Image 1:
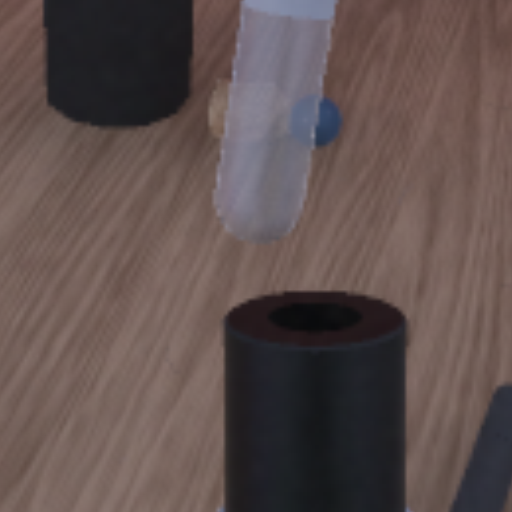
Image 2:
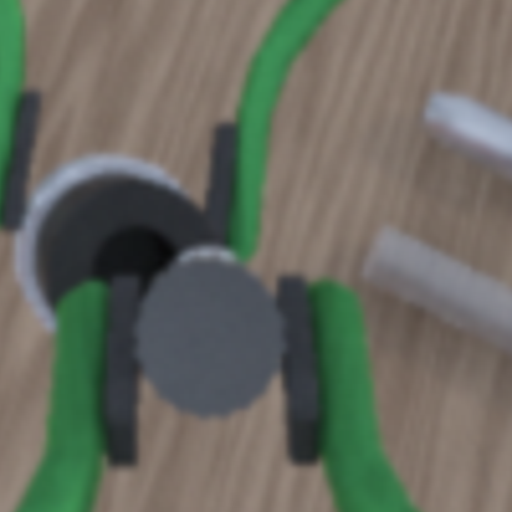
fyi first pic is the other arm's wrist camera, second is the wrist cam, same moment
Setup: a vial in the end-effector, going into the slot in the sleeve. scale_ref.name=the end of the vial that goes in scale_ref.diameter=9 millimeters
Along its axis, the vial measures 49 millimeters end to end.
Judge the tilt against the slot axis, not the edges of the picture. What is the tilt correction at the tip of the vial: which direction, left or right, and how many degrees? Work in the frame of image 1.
Right, 9°
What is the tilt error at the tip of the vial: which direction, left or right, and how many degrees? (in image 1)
Left, 9°
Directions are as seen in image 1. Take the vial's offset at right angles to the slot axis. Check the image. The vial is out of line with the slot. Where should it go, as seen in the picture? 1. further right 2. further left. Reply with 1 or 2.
1
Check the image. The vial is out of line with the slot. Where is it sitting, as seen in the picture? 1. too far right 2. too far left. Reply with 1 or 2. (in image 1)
2
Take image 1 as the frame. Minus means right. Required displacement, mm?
-6.4 mm
